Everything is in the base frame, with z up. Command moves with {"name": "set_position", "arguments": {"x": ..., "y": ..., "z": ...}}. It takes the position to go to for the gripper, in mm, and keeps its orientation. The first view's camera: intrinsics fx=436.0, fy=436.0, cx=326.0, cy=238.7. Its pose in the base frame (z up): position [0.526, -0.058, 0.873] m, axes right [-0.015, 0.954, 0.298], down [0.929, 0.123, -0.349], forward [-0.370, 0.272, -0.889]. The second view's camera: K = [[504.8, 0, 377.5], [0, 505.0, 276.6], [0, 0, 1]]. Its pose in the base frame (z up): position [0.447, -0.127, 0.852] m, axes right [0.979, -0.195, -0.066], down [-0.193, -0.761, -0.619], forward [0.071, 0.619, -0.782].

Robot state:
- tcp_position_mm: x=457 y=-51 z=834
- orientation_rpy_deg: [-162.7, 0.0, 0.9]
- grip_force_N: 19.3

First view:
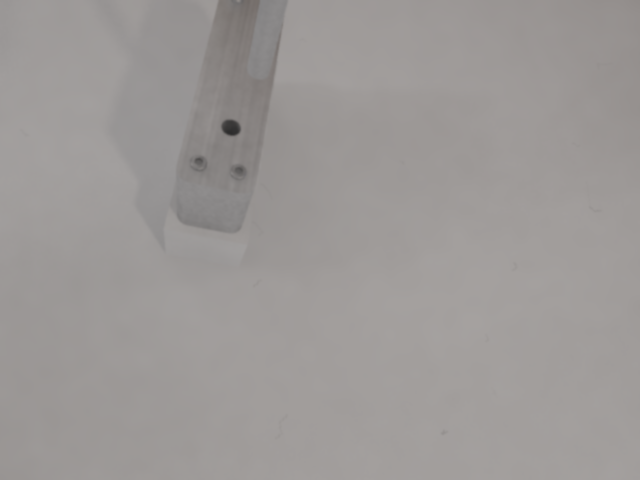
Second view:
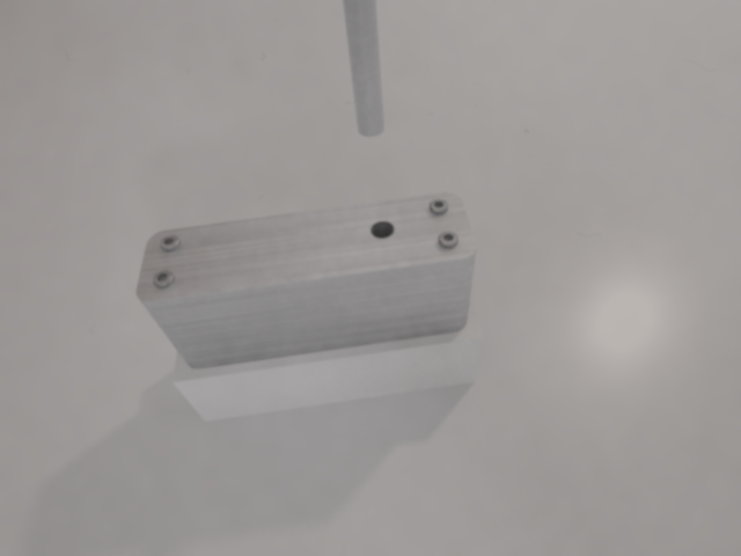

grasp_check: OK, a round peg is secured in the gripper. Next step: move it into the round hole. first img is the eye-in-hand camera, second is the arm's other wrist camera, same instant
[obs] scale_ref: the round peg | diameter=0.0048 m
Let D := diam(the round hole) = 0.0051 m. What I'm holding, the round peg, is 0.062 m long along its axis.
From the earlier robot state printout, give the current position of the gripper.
x=457 y=-51 z=834
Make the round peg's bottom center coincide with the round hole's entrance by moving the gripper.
{"name": "set_position", "arguments": {"x": 457, "y": -54, "z": 811}}
